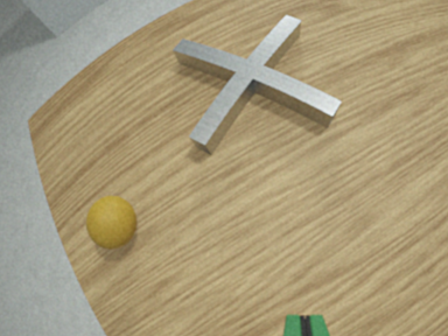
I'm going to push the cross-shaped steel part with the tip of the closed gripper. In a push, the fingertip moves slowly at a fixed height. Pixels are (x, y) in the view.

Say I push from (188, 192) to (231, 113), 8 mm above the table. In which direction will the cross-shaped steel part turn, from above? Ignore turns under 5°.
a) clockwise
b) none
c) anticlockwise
b

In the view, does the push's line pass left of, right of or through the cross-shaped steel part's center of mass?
Through it

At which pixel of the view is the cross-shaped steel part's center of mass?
(250, 76)

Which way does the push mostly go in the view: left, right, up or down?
up
